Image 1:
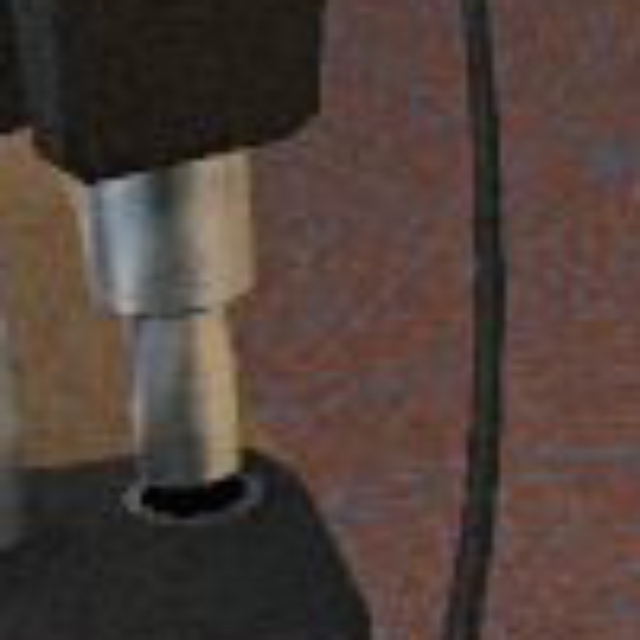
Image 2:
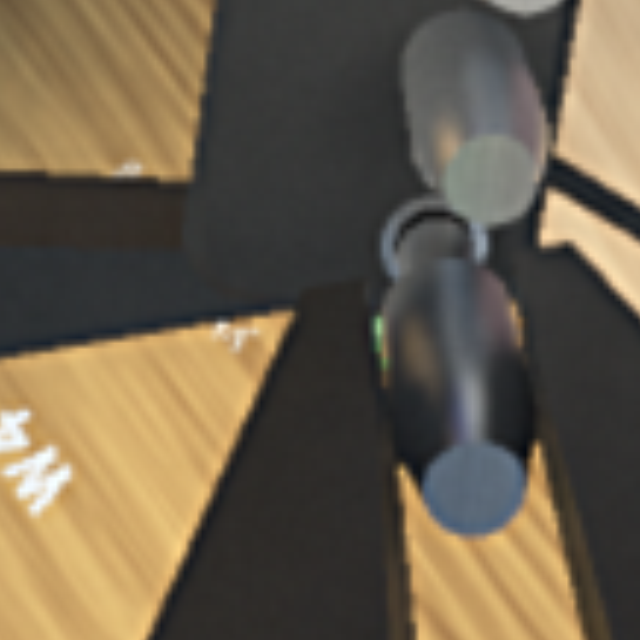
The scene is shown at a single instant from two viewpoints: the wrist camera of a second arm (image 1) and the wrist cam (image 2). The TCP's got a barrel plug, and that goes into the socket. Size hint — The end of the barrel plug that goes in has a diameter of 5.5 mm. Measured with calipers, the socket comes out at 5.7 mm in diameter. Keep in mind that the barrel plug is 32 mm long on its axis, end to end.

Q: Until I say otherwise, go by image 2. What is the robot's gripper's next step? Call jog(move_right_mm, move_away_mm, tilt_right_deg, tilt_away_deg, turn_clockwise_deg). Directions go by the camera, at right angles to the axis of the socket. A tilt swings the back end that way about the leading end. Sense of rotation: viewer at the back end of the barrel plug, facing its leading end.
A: jog(0.0, 0.0, 0, 0, 0)
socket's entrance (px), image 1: (193, 494)
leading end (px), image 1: (191, 476)
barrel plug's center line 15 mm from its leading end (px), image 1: (164, 209)
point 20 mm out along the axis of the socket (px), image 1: (157, 134)
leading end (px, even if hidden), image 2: (435, 251)
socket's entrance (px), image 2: (434, 245)
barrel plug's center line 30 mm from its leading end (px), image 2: (471, 472)
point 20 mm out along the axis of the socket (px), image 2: (455, 378)
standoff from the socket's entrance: 1.0 mm
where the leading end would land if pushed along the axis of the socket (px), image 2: (434, 245)
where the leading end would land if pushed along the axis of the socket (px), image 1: (193, 494)
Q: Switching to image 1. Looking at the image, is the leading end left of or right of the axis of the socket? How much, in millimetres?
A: 0.0 mm
